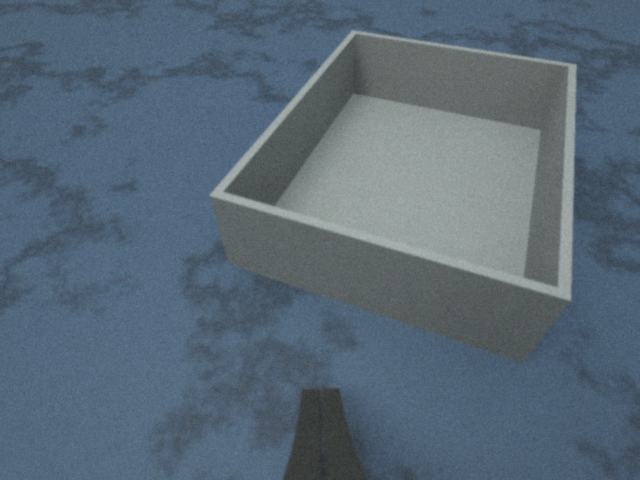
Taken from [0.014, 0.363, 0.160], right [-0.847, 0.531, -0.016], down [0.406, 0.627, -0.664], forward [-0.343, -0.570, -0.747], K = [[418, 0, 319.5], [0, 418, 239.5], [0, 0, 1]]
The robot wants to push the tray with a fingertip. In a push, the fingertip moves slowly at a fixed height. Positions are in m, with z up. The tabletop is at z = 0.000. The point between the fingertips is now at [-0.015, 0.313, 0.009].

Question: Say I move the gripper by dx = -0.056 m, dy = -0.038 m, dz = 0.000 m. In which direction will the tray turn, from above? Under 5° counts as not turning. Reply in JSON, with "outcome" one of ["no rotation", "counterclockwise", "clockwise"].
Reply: {"outcome": "no rotation"}

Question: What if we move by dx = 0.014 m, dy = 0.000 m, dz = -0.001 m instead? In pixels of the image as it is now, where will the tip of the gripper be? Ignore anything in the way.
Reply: [287, 420]
